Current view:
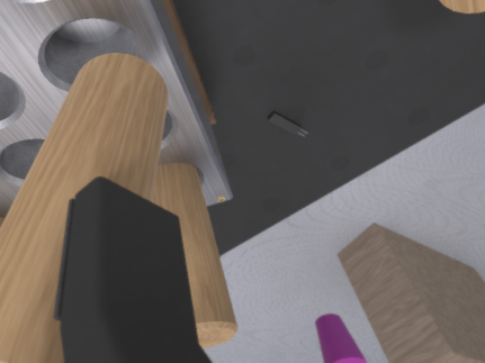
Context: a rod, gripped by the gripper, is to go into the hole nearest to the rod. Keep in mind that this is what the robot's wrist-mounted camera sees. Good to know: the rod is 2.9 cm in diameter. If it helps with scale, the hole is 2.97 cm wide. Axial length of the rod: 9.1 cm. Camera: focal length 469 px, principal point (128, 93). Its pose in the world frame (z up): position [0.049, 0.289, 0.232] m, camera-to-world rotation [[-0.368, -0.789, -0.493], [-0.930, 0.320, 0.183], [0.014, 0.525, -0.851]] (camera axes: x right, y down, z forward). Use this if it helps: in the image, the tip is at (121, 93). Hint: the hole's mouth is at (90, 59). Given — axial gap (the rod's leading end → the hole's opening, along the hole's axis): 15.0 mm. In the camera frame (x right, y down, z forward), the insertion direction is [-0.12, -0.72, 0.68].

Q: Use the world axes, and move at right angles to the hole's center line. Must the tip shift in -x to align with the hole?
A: no

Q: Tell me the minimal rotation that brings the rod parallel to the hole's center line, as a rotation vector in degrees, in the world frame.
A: [9, -19, 3]

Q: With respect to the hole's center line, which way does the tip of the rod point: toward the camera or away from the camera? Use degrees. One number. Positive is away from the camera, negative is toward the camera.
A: 16

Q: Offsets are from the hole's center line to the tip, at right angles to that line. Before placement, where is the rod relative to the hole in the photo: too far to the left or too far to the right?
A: It's too far to the right.

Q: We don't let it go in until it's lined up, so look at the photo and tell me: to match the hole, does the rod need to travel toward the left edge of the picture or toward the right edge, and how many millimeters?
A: Toward the left edge, 8 mm

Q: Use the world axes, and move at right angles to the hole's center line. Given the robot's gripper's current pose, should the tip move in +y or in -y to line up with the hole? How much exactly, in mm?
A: +y, 7 mm

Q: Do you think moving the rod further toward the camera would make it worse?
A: No

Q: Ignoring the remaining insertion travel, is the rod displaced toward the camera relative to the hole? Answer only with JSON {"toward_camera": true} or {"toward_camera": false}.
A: {"toward_camera": false}

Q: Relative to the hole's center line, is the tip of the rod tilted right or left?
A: right
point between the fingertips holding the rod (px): (65, 253)
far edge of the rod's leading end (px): (122, 127)
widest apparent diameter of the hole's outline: 92 px
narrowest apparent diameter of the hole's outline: 68 px
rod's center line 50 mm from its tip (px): (82, 214)
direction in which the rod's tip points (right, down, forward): [0.16, -0.53, 0.83]
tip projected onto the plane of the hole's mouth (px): (116, 59)
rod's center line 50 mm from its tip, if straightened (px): (144, 248)
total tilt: 21°
